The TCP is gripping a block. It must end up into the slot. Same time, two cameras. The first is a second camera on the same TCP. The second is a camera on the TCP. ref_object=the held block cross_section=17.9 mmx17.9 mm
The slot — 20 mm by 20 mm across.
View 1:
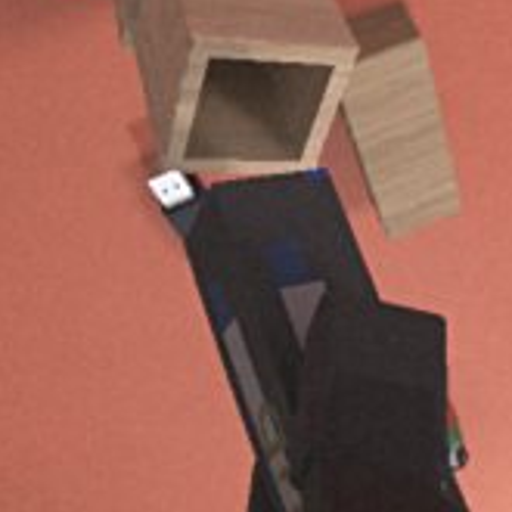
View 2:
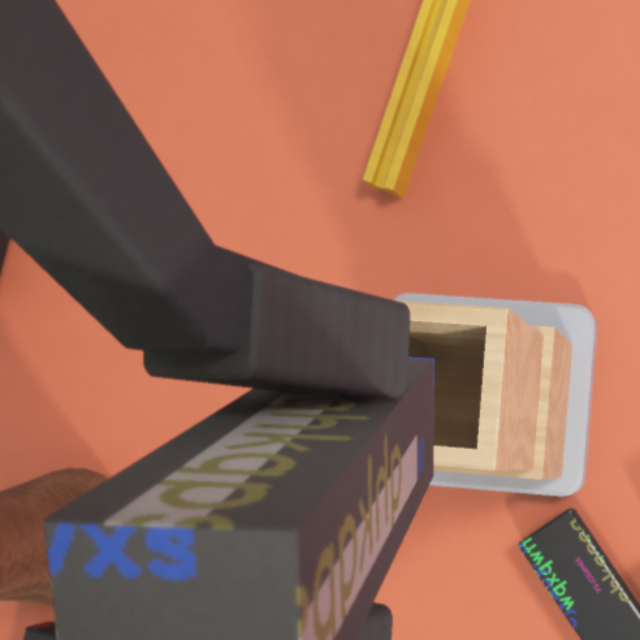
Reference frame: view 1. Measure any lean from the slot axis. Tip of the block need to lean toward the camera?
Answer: No

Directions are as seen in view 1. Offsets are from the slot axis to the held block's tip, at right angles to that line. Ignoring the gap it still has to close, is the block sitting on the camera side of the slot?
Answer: No

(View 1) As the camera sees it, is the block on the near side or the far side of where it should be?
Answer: the far side

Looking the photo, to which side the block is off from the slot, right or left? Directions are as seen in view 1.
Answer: Left
